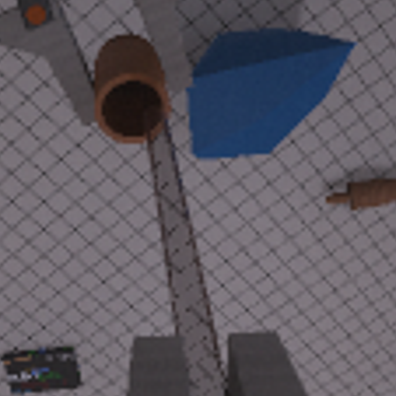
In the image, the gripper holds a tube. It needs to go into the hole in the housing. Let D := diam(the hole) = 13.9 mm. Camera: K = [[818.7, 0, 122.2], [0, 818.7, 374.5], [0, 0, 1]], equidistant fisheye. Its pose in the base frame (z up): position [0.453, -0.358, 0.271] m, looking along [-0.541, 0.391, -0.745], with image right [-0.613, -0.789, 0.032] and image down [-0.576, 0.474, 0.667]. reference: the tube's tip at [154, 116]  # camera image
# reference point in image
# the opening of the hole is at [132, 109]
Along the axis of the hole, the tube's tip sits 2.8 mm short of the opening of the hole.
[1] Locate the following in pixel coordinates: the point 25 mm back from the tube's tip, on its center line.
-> [162, 156]

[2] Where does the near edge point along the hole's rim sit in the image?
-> [128, 81]

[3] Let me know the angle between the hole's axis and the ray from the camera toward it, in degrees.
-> 21

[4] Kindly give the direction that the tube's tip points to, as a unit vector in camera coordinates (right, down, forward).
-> [-0.03, -0.60, 0.80]

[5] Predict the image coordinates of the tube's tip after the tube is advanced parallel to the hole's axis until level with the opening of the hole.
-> [153, 112]

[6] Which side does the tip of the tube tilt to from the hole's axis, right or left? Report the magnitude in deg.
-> 0°

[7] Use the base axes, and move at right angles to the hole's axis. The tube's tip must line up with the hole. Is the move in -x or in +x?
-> +x

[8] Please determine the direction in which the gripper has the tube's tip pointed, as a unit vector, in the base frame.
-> [-0.07, 0.05, -1.00]

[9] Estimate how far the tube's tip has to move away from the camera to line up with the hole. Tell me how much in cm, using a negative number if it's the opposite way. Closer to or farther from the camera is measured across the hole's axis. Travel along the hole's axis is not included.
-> -0.13

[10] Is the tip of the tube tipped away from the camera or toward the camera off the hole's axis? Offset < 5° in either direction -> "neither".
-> neither

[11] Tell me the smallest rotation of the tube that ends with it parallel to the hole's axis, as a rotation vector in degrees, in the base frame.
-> [-1, -2, 0]

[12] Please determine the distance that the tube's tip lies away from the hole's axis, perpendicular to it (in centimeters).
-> 0.48
